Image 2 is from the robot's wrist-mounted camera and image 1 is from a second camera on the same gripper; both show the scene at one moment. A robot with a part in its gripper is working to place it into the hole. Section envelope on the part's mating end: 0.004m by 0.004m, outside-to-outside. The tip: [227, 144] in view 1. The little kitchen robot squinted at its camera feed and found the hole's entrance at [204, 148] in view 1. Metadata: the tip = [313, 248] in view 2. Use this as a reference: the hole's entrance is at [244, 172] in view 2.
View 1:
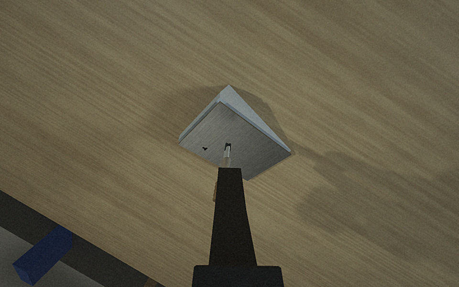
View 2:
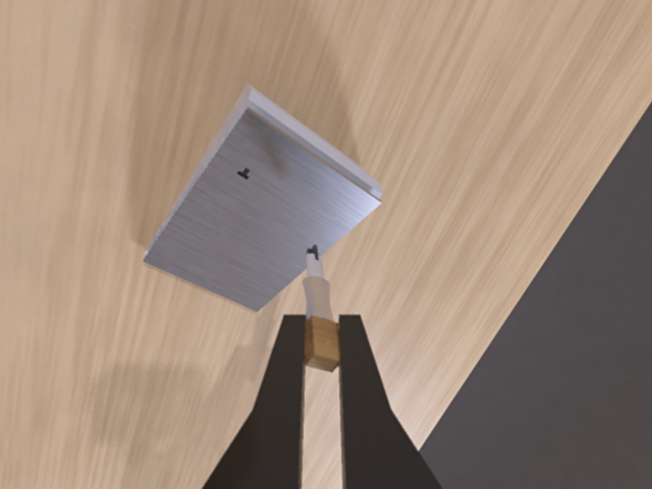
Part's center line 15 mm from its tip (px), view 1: [226, 156]
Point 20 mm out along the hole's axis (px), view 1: [202, 164]
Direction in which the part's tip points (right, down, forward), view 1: [0.08, -0.64, 0.76]
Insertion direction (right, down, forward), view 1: [0.00, -0.70, 0.71]
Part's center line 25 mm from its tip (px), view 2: [317, 295]
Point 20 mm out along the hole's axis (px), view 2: [236, 205]
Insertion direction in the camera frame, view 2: [0.00, -0.70, 0.71]
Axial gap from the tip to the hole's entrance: 18.5 mm
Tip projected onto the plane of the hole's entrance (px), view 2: [313, 217]
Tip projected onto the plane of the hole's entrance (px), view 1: [227, 129]

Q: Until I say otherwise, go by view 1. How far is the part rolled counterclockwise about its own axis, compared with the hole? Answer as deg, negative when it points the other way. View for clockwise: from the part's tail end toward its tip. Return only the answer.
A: 9.7

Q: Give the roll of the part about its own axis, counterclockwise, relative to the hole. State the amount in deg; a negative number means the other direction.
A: 9.7

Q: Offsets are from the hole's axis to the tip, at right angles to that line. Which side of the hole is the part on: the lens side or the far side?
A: the lens side

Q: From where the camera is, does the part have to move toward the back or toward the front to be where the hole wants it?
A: back

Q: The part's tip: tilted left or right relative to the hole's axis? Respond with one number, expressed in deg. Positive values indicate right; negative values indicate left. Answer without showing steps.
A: 5.2

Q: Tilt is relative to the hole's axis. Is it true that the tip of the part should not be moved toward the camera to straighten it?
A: No

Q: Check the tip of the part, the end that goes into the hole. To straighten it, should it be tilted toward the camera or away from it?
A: Toward the camera

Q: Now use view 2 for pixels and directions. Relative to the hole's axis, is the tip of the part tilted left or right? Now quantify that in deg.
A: 3.4° left

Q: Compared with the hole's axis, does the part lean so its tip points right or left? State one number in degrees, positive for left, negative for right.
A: 3.4
